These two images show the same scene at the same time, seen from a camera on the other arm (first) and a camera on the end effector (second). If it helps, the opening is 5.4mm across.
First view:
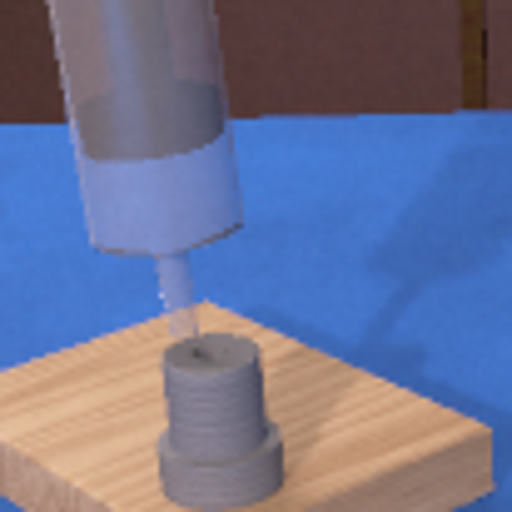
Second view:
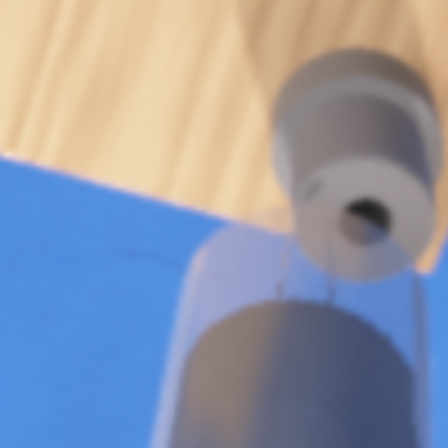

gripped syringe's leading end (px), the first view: [184, 332]
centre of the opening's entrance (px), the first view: [210, 351]
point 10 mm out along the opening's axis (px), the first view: [204, 287]
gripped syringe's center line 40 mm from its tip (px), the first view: [141, 64]
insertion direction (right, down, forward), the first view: [0.07, 0.92, 0.38]
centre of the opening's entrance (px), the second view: [365, 222]
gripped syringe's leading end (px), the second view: [311, 221]
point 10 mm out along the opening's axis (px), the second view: [371, 277]
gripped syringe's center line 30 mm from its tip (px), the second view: [296, 409]
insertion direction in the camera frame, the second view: [0.02, -0.36, 0.93]
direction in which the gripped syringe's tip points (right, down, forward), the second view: [0.09, -0.36, 0.93]
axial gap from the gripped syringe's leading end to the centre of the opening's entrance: 1.6 mm
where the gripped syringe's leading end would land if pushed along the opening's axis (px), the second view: [310, 213]
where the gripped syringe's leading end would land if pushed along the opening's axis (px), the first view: [185, 343]

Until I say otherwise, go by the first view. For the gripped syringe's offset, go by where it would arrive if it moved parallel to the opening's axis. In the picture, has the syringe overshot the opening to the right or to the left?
It has overshot to the left.

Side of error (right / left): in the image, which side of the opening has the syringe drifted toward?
Left

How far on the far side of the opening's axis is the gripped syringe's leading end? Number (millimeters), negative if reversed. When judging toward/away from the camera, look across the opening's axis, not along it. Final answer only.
4.2

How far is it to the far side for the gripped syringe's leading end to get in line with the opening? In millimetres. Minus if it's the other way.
-4.2

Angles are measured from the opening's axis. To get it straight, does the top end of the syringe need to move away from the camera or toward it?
Toward

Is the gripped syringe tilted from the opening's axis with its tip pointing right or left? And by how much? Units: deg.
right, 3°

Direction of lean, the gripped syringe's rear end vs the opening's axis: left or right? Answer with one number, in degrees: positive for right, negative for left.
-3
